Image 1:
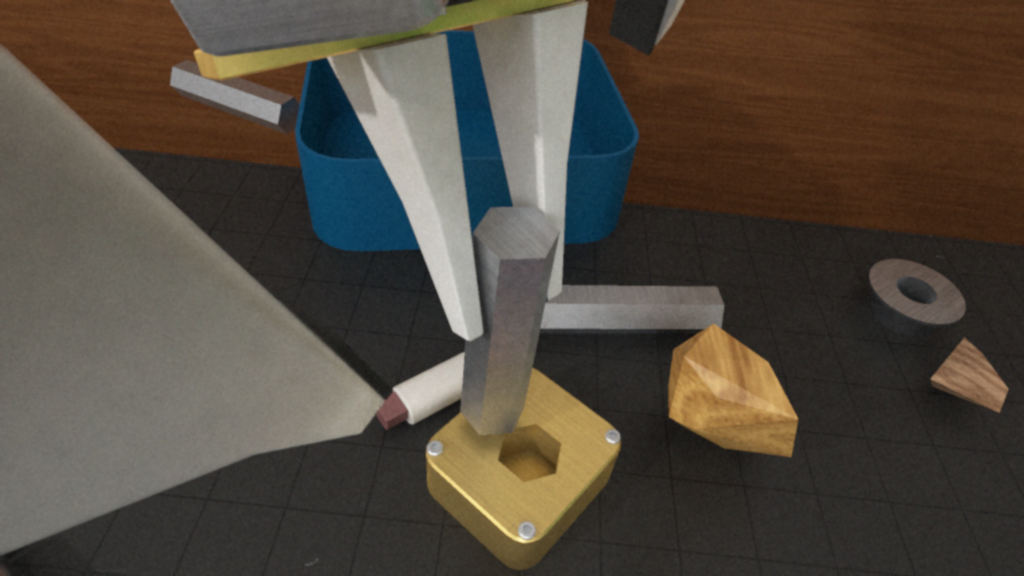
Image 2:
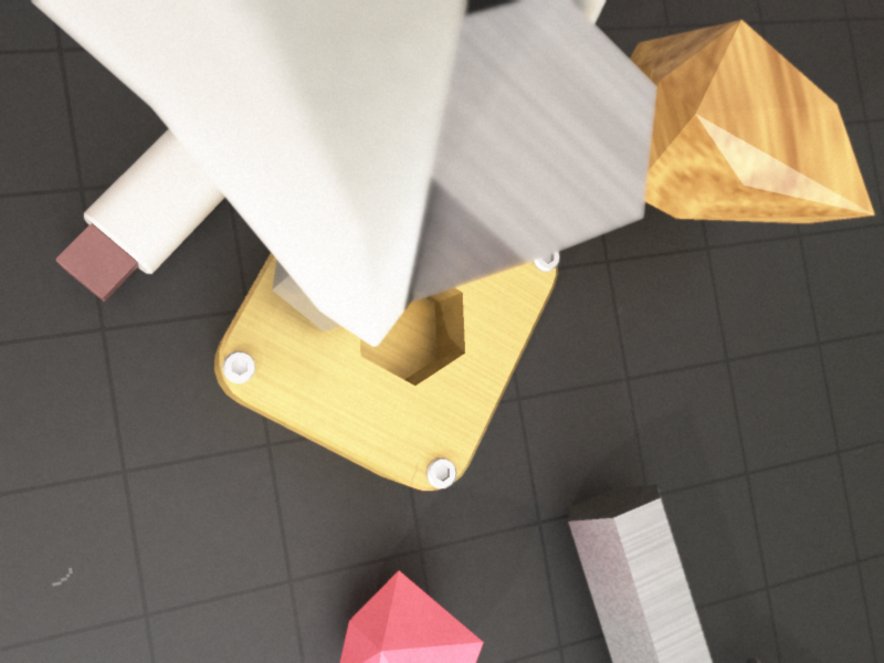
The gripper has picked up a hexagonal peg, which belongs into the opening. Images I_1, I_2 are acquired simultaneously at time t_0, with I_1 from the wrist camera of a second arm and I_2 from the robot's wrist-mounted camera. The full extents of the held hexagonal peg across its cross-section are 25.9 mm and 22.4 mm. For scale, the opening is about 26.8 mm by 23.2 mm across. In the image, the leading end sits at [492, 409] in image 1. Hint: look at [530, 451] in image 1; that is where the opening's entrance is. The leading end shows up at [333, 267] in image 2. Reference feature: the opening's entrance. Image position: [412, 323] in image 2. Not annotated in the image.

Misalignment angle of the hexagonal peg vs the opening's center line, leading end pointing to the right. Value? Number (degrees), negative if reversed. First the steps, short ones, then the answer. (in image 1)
Leading end at [492, 409]
50 mm back along its center line: [503, 330]
If it were straight, that would be at [500, 327]
The difference has a component of 3.8 px to the right
At about 2.9 px/mm, that's 3.8 / 2.9 = 1.3 mm
Its back end leans asin(1.3 / 50) = 1° that way, so its leading end points to the left
Final answer: -1
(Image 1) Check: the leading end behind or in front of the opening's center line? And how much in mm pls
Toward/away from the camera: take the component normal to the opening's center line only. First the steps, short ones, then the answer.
Image 1: leading end at [492, 409], opening at [530, 451]
Image 2: leading end at [333, 267], opening at [412, 323]
Let g be the gap along the axis, d the offset away from image 1's camera, and s the offset to the right in image 1
s ≈ -17.1 mm
In image 1 it looks 13.4 mm out along the axis: 0.51 g + 0.86 d + 0.06 s = 13.4
In image 2 it looks -15.7 mm across the axis (down is positive): -0.98 d + 0.22 s = -15.7
Solving: g = 7.7 mm, d = 12.2 mm
Final answer: 12.2 mm behind
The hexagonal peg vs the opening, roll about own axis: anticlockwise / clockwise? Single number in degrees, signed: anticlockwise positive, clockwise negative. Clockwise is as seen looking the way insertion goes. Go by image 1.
-10
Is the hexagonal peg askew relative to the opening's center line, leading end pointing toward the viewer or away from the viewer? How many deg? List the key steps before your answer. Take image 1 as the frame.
If it were straight, the hexagonal peg would be seen about 34° from end-on
It's seen about 33° from end-on
Its back end leans 34 - 33 = 1° toward the viewer, so its leading end points away from the viewer
Final answer: 1 deg away
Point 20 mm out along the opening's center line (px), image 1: [535, 424]
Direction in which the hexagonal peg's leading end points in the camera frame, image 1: [-0.10, 0.68, 0.73]
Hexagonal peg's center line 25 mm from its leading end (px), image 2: [362, 247]
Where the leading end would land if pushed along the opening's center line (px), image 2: [326, 273]
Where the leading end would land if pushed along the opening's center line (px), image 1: [491, 419]
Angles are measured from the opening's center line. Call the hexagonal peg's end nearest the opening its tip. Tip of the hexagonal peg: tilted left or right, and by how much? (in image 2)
Left by 2°
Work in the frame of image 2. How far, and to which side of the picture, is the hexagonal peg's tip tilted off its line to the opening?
2° to the left
